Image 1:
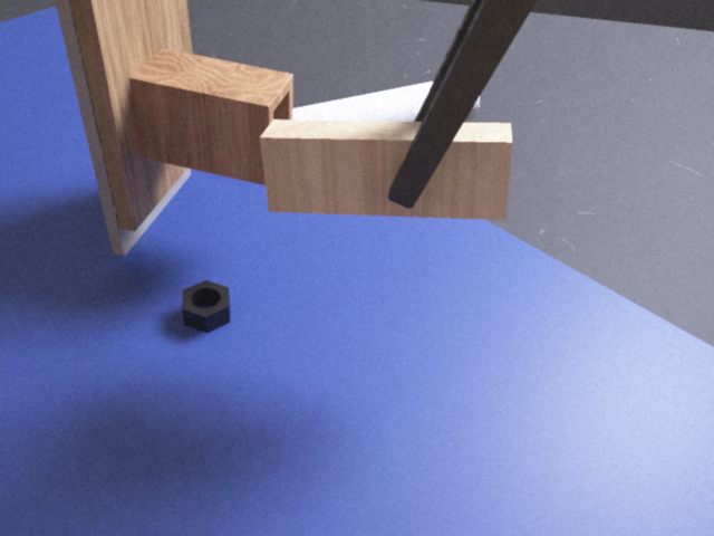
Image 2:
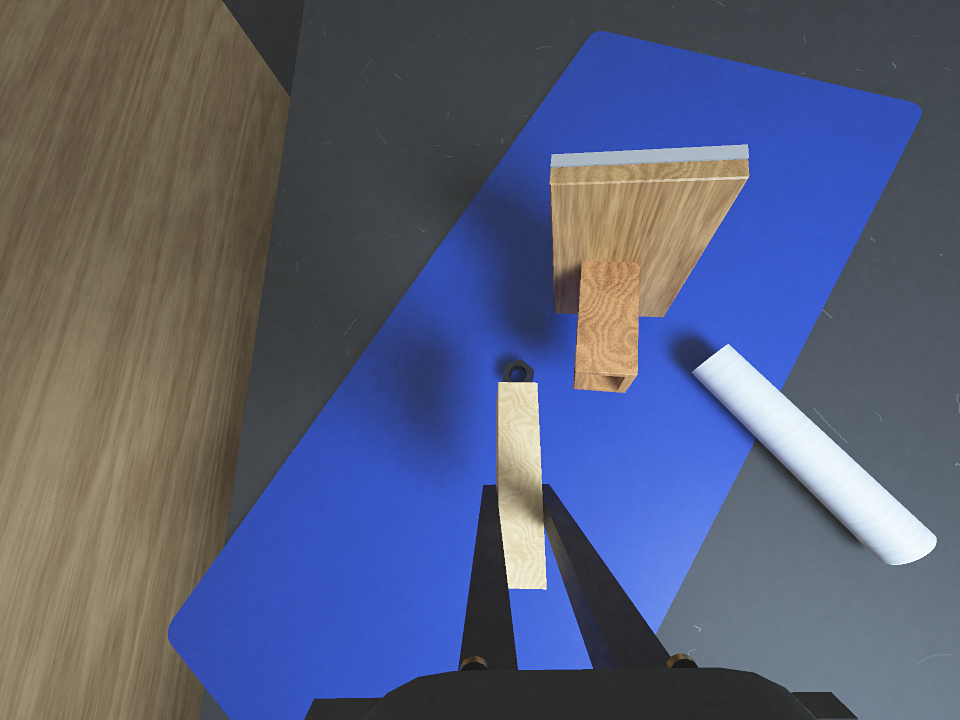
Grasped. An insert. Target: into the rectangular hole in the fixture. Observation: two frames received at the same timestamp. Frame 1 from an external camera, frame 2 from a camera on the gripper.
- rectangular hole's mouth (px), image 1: (281, 131)
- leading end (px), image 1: (271, 165)
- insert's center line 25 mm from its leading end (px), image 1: (339, 167)
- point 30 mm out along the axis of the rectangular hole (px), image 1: (351, 145)
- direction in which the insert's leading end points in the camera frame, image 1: [-0.99, -0.05, 0.15]
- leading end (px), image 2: (515, 392)
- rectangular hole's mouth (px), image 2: (601, 382)
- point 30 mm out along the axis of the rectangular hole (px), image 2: (599, 442)
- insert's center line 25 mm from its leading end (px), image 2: (516, 442)
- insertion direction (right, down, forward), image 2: [0.13, -0.95, 0.28]
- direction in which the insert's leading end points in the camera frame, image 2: [0.02, -0.91, 0.42]
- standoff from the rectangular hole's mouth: 11.6 mm
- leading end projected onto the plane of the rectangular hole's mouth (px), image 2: (517, 370)
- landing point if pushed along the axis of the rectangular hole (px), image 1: (240, 159)
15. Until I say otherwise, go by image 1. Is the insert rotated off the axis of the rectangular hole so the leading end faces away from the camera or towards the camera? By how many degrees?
2° towards
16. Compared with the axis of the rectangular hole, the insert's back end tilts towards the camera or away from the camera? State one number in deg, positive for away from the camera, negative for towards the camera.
2
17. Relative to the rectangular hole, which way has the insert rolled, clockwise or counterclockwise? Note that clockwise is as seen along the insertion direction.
clockwise
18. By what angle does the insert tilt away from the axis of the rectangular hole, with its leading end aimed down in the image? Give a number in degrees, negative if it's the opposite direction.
10
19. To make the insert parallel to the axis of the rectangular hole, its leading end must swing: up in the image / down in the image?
up
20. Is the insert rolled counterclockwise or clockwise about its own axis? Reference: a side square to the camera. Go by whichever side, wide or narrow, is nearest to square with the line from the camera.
counterclockwise
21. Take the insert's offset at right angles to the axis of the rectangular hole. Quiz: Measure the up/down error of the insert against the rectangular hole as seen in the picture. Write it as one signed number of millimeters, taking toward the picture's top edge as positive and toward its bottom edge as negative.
-13.7 mm
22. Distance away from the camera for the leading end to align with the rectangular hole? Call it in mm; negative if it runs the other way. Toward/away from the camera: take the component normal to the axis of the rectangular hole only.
41.6
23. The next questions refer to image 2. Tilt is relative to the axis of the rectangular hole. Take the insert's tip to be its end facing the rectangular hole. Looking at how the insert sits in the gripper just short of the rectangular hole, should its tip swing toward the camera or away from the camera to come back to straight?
Its tip should swing 8° toward the camera.
